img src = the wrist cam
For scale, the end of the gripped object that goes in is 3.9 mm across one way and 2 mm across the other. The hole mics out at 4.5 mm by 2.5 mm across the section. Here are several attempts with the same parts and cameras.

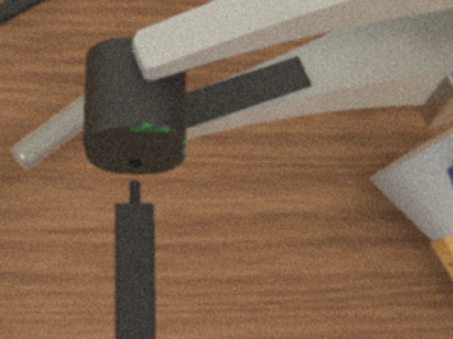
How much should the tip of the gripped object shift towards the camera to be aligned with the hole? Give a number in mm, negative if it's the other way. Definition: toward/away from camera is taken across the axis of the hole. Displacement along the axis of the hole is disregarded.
-1.1
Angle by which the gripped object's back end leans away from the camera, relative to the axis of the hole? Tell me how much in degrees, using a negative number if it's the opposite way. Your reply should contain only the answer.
0
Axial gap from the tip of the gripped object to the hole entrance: 4.3 mm

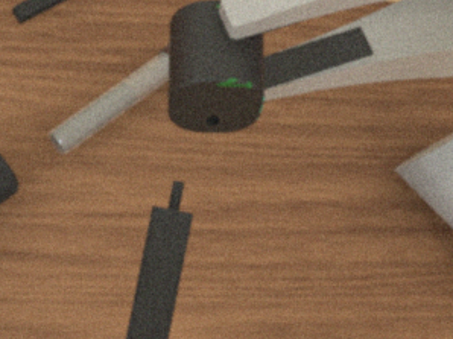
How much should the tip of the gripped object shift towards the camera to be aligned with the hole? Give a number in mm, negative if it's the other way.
-16.3
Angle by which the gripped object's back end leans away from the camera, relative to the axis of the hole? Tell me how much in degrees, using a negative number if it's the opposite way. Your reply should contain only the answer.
14
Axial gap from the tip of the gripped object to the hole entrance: 18.9 mm
